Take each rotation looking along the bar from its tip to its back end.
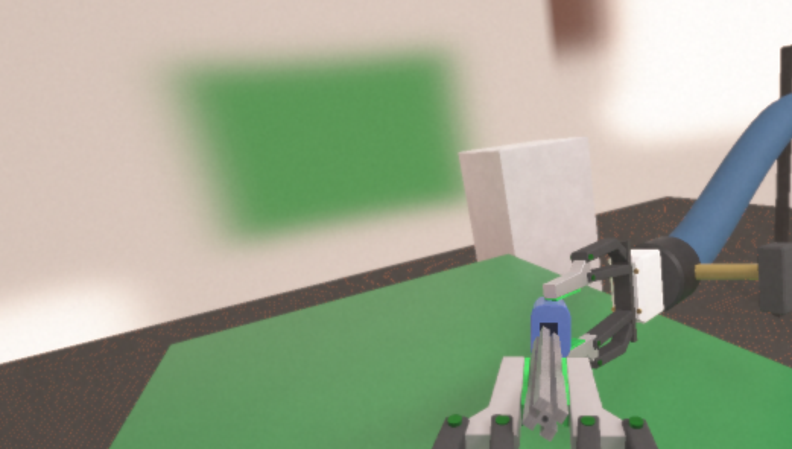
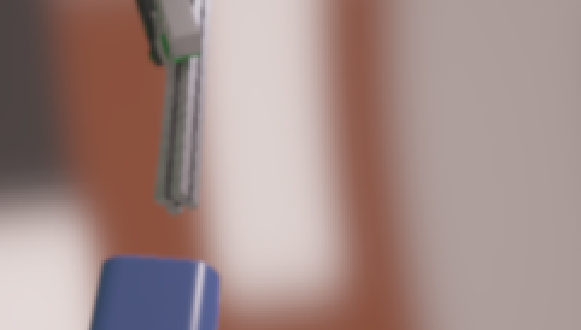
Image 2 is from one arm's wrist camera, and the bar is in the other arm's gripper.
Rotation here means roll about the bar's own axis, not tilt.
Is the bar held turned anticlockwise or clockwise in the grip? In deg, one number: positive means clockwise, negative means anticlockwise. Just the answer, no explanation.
-31.7

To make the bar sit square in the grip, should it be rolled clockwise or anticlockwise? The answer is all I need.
Clockwise

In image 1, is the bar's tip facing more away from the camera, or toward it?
Away
